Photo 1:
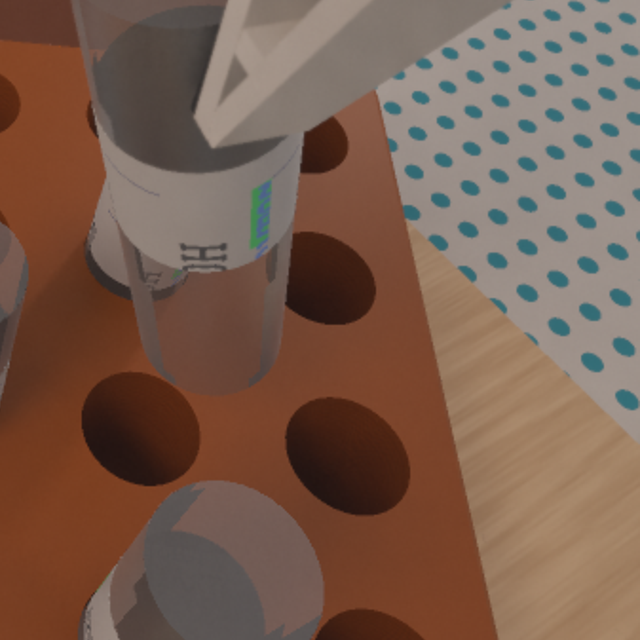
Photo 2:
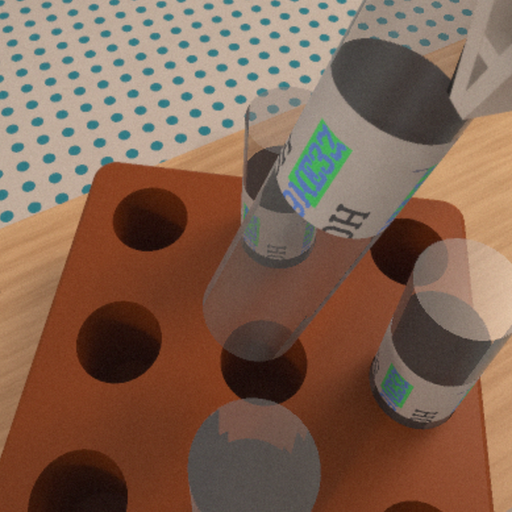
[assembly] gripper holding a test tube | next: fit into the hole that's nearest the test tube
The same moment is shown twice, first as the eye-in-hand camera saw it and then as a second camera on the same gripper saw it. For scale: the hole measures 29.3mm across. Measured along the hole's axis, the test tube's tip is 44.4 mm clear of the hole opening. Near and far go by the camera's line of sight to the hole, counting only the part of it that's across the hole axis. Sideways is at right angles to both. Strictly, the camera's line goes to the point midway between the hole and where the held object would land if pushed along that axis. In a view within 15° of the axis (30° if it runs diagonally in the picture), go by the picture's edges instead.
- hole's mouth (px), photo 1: (140, 426)
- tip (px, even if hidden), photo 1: (209, 332)
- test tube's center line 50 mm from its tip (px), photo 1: (203, 223)
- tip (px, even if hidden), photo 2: (250, 313)
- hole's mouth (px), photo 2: (263, 361)
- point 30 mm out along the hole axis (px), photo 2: (268, 322)
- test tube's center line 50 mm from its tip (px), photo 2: (317, 212)
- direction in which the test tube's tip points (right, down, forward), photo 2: [-0.29, 0.67, 0.68]
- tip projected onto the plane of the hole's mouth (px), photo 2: (245, 372)
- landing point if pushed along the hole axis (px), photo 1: (162, 411)

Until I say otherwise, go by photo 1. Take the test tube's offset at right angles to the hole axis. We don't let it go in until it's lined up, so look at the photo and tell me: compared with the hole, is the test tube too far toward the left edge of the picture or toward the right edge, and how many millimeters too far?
Toward the right edge, 2.6 mm

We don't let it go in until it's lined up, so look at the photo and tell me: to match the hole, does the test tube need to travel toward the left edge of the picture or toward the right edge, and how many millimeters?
Toward the left edge, 2.6 mm

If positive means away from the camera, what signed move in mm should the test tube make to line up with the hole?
-6.8 mm

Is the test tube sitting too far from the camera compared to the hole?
Yes

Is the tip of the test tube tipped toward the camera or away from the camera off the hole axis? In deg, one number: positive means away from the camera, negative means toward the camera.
13

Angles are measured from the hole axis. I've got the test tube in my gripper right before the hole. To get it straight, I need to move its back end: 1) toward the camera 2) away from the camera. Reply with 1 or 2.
2

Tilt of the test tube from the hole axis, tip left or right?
right

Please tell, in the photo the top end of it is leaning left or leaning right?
left

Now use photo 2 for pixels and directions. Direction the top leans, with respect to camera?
Away from the camera.
